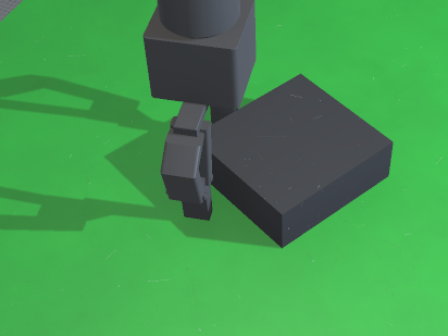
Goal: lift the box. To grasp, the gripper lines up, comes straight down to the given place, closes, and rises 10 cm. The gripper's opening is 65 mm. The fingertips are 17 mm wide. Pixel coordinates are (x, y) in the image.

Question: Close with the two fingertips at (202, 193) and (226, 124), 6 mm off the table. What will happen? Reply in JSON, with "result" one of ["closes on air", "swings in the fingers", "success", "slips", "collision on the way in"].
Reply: {"result": "slips"}
